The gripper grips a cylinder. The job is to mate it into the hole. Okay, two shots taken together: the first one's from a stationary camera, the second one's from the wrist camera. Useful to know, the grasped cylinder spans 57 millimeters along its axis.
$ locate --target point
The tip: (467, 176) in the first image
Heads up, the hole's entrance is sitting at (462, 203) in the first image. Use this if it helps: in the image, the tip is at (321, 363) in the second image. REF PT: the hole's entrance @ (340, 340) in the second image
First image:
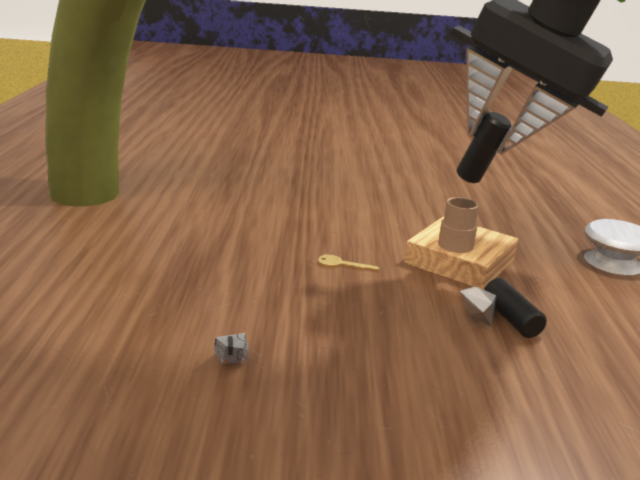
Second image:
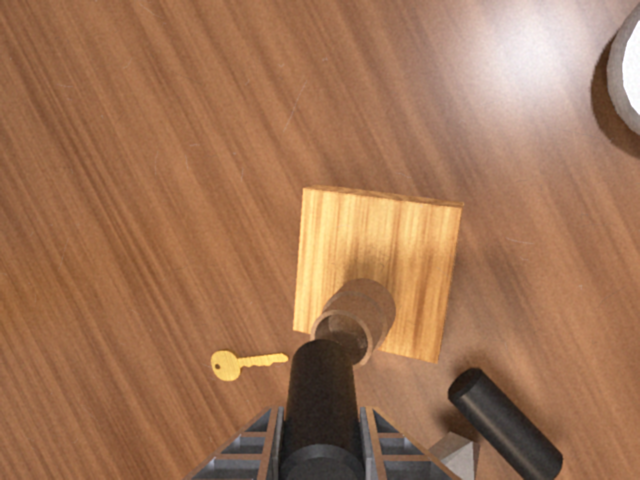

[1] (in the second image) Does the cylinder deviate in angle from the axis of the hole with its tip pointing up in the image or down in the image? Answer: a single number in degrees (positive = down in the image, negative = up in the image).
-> -4
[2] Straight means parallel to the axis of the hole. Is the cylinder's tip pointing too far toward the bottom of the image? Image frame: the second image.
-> No
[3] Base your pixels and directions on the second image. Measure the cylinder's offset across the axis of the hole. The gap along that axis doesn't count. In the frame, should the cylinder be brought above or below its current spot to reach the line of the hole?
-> Below
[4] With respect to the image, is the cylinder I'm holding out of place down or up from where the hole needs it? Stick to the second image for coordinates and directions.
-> up
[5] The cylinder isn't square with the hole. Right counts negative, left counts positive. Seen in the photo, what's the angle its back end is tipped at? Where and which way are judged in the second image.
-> -19°
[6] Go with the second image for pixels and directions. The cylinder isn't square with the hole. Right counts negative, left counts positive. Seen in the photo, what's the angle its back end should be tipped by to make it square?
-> 19°
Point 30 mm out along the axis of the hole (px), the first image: (468, 169)
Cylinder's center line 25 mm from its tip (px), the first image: (481, 151)
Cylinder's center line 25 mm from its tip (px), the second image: (321, 406)
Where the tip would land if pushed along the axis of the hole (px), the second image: (340, 338)
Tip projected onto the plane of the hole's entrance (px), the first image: (463, 202)
